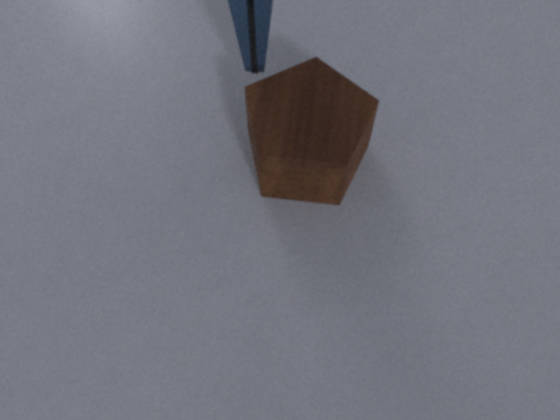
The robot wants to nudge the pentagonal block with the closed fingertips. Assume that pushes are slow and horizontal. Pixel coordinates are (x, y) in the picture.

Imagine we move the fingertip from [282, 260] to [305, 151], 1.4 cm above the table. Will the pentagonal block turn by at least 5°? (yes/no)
no

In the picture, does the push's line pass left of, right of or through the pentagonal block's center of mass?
Through it

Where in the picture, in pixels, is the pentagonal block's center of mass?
[307, 134]

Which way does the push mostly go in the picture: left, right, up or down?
up
